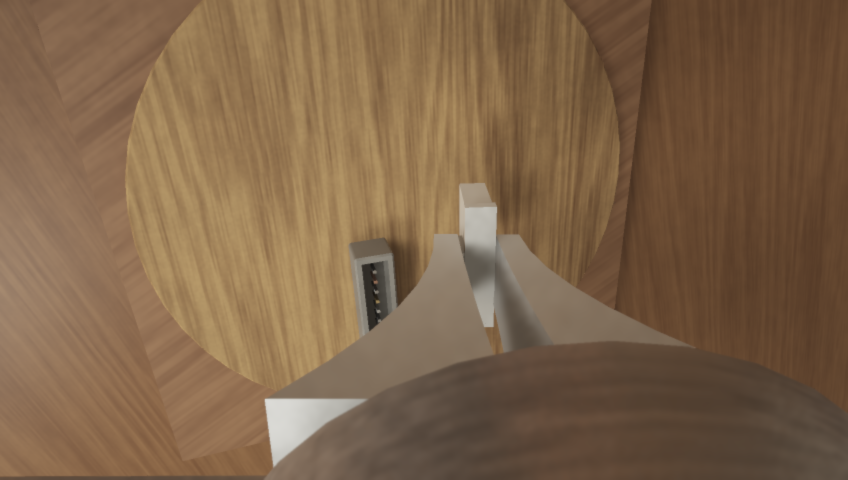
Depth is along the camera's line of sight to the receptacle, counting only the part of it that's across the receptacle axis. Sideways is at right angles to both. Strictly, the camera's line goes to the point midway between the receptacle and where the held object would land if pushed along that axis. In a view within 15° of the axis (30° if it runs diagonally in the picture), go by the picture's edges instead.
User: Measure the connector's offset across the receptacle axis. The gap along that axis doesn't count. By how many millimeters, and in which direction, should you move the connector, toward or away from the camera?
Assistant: 7.4 mm away from the camera
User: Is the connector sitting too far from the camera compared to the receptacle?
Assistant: No
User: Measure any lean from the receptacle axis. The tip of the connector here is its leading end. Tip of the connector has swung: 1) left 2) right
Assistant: 2
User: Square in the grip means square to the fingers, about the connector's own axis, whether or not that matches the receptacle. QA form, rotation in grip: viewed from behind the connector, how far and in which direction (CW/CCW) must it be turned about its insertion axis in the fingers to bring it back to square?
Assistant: 2.8° CW
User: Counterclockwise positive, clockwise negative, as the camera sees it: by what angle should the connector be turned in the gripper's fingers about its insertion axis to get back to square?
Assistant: -2.8°
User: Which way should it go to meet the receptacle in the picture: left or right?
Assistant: Left
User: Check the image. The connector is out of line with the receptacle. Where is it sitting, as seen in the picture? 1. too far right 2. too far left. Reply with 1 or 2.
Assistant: 1
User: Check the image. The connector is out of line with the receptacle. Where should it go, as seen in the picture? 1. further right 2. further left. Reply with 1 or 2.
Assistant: 2
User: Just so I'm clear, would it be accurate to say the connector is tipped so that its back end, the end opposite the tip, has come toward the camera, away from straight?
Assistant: Yes
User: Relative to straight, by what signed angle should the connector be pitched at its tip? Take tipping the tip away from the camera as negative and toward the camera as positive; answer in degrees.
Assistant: +6.6°
